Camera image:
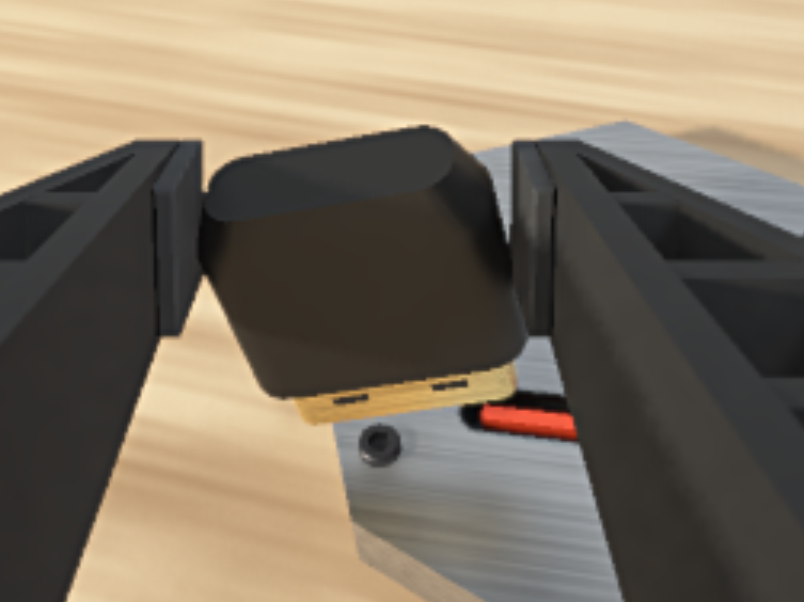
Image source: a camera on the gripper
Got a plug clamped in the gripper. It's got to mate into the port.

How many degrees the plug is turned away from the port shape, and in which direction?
11° counterclockwise
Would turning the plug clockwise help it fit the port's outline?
Yes.
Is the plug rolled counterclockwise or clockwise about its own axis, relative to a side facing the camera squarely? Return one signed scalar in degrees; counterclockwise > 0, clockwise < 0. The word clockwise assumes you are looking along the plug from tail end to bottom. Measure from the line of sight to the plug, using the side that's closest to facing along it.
-16
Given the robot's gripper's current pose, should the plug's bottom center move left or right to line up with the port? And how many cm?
1.91 cm right
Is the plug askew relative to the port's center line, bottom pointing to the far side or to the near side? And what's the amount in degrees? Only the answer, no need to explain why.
4 deg to the near side
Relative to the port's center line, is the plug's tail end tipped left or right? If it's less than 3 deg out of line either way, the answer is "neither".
Left
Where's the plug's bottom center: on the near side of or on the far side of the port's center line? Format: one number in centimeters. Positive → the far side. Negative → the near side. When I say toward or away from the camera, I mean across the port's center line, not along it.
-0.35
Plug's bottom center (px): (407, 391)
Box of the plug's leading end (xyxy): [300, 356, 518, 426]
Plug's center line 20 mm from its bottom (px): (367, 280)
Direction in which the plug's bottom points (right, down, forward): [0.24, 0.77, 0.59]
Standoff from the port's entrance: 1.30 cm
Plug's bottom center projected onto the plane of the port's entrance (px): (415, 448)
